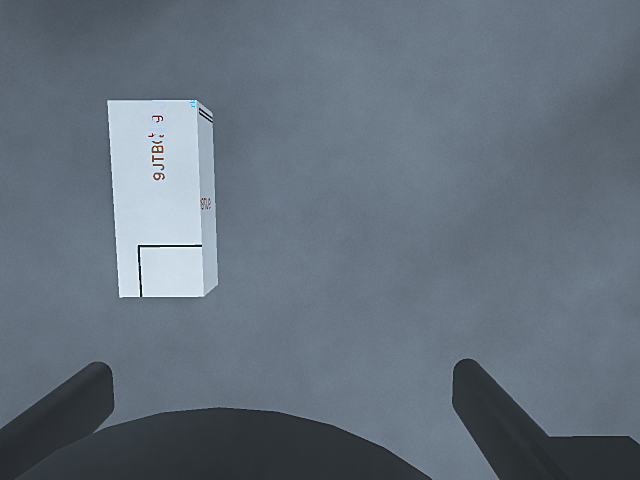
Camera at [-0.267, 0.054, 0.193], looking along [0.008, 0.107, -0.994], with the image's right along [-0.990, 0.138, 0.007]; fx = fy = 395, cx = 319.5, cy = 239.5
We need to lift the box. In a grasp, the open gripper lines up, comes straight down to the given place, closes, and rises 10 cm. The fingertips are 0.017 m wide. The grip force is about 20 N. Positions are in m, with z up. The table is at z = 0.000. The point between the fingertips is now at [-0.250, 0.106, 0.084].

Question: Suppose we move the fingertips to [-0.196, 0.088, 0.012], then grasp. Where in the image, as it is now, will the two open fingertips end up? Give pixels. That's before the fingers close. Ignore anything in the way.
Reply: [70, 291] and [279, 290]

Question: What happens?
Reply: It's held firmly, and lifts cleanly.

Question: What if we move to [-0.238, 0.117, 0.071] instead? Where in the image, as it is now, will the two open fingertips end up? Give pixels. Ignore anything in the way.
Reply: [106, 404] and [405, 401]
